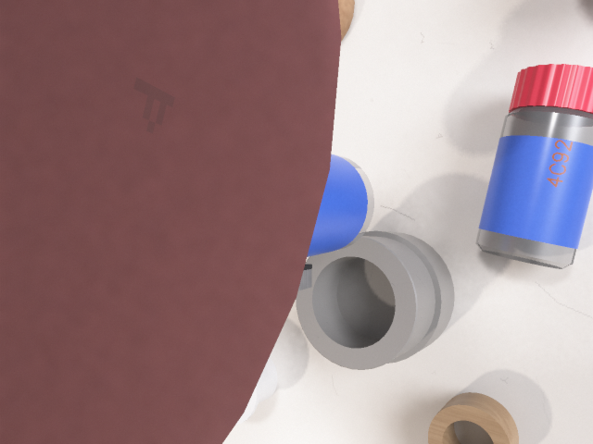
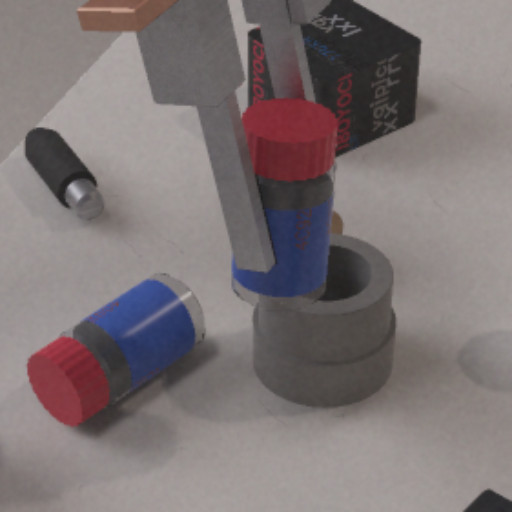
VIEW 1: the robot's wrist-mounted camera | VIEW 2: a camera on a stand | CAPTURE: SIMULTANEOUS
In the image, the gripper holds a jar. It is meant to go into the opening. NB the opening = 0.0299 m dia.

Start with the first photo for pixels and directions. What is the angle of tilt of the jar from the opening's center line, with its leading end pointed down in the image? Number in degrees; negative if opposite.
-5
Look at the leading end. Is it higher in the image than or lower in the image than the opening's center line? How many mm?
higher, 31.5 mm
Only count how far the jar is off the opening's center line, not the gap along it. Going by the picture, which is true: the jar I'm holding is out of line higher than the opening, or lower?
higher
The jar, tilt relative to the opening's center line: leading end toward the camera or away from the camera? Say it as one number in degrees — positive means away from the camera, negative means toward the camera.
0
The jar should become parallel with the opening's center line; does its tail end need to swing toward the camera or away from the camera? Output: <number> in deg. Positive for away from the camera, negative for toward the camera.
0
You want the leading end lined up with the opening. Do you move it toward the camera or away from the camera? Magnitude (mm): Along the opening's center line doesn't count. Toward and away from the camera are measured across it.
away, 2.2 mm
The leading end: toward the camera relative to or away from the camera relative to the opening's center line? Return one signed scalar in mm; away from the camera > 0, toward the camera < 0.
-2.2
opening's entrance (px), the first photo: [351, 302]
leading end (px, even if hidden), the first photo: [332, 202]
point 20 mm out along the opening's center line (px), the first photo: [322, 309]
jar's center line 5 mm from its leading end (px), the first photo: [324, 202]
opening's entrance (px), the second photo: [325, 272]
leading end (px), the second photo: [277, 289]
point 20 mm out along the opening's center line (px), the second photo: [327, 222]
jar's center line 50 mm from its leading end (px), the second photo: [287, 143]
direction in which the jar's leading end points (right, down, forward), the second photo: [-0.01, 0.80, 0.60]
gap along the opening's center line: 14.8 mm
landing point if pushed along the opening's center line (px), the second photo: [277, 326]
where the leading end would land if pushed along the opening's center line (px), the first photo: [353, 206]
